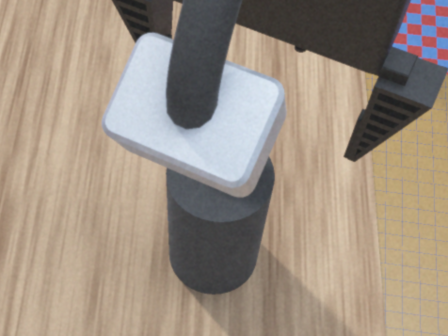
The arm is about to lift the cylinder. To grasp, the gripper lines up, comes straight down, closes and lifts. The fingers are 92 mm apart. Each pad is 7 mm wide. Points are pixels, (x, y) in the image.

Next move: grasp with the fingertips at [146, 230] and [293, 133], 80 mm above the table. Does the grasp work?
Yes
